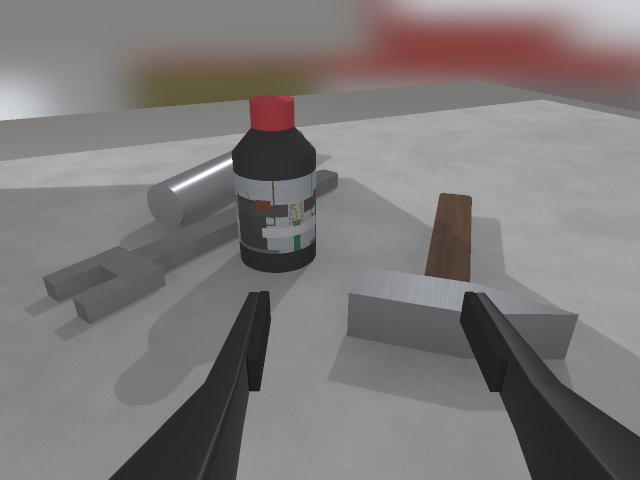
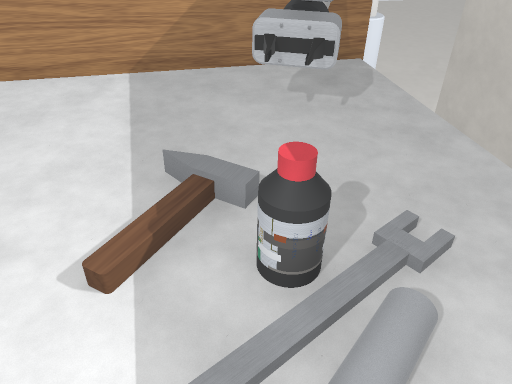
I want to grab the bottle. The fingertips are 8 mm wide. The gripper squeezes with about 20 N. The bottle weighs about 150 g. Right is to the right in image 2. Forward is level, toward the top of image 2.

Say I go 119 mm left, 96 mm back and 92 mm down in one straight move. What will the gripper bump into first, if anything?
The table
